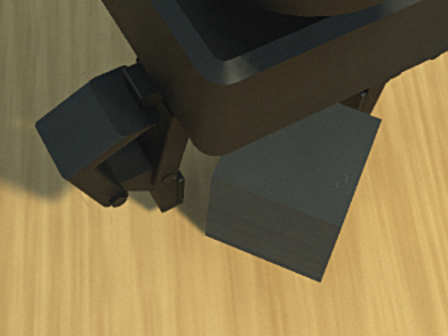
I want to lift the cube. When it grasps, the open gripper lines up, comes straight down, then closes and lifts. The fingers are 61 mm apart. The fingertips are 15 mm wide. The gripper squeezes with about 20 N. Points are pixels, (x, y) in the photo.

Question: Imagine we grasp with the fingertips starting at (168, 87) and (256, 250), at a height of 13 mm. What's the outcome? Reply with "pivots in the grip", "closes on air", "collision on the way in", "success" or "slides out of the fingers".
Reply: collision on the way in
